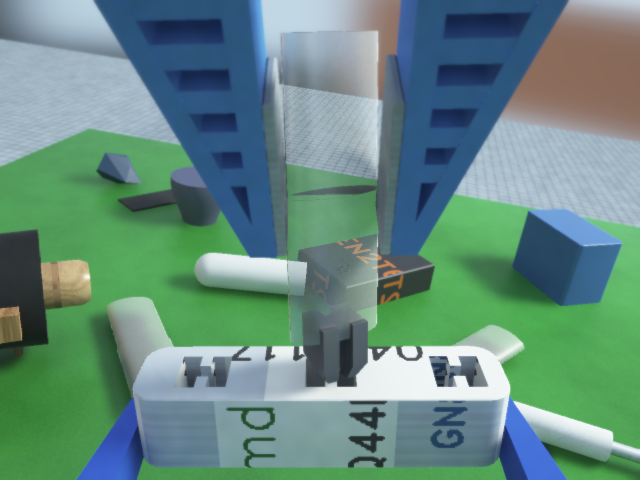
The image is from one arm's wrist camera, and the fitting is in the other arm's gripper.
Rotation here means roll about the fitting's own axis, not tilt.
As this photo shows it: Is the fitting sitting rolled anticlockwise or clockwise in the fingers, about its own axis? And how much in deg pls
anticlockwise, 26.1°
